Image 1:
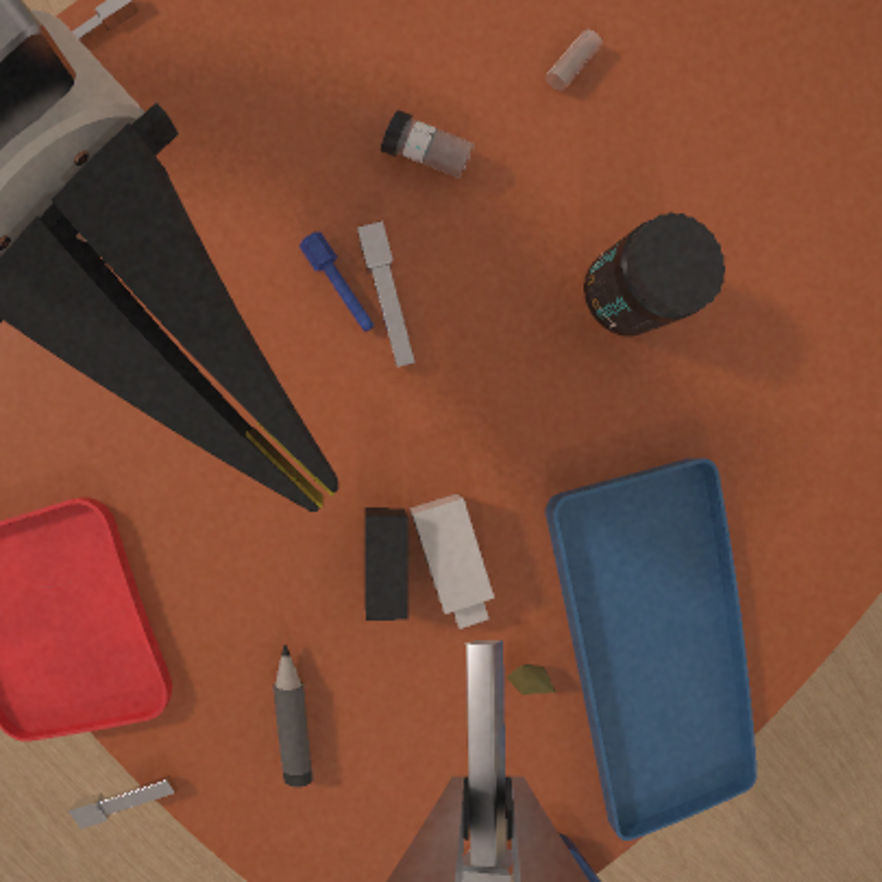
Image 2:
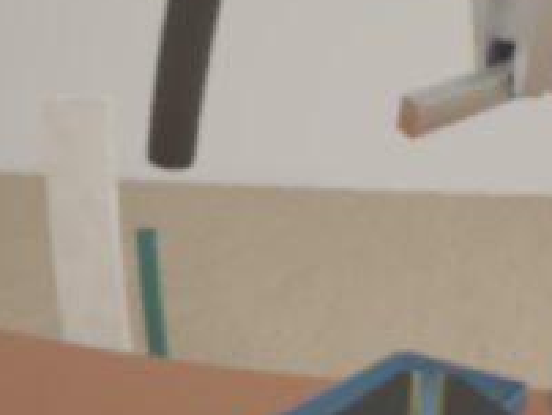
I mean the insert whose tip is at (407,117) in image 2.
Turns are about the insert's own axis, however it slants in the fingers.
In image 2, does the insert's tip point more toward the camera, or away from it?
Toward
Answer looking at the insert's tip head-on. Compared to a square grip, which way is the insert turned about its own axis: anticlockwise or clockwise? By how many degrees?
16 degrees clockwise
